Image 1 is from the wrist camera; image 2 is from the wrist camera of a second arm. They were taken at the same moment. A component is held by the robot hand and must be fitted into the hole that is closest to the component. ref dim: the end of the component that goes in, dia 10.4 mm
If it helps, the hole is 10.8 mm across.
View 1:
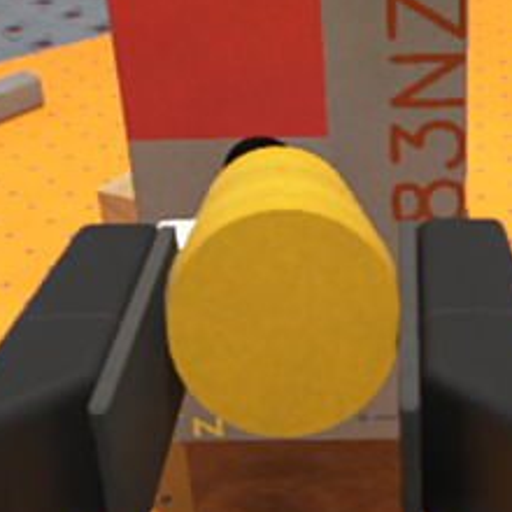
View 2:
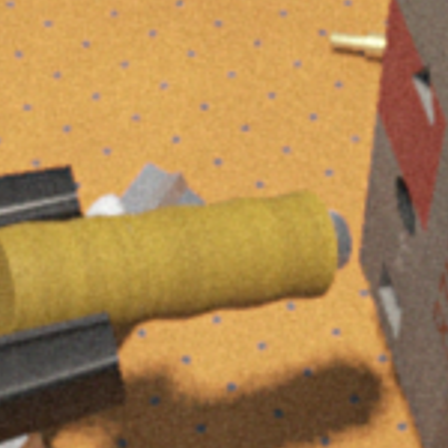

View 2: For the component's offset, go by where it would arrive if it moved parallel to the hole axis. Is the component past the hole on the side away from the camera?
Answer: No
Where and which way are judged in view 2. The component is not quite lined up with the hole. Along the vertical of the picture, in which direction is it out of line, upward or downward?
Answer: Downward
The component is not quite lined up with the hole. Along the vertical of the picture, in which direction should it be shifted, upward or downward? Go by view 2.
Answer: Upward
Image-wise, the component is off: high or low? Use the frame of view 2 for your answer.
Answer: Low
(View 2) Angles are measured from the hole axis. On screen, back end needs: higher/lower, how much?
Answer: Lower, 4°
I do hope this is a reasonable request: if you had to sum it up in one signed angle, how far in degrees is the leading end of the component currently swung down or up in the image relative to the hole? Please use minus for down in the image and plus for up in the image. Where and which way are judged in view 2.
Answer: -4°
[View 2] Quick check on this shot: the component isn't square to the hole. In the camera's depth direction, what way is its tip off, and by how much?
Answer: Away from the camera, 21°
